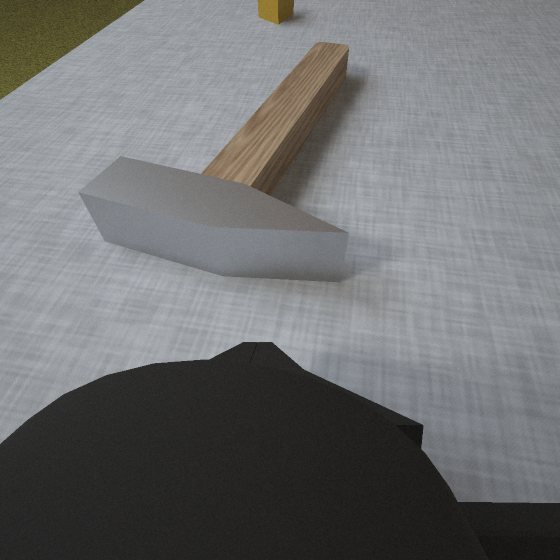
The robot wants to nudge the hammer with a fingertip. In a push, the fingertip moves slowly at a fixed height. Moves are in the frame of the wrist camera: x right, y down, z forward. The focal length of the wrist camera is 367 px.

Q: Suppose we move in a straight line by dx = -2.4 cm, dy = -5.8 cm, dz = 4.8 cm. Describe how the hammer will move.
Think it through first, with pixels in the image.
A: The push goes from (258, 361) to (212, 212).
In the image, it goes mostly up.
The center of mass is at (209, 206). Projected to the push's height, it's at (206, 192).
The push's line passes through the center of mass.
Pushing up, through the center of mass, slides it with almost no turn.
Answer: It slides along with almost no turn.

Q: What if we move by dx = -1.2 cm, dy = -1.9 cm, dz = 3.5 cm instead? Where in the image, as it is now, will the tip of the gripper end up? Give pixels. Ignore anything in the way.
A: (235, 297)

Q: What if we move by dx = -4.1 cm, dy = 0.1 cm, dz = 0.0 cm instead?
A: (132, 363)

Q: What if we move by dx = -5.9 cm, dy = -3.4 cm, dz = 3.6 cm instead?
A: (124, 263)

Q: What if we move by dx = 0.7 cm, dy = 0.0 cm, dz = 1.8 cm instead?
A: (280, 351)
